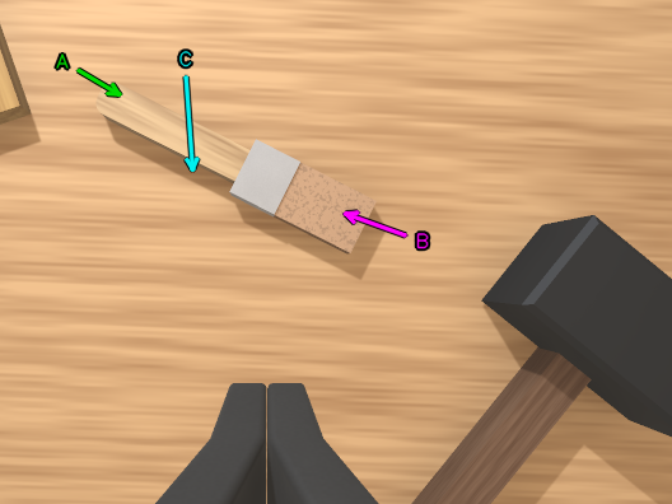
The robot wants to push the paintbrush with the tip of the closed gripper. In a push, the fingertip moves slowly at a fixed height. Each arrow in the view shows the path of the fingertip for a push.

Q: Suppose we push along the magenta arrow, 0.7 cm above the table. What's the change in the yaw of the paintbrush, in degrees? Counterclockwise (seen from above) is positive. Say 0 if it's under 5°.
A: 0
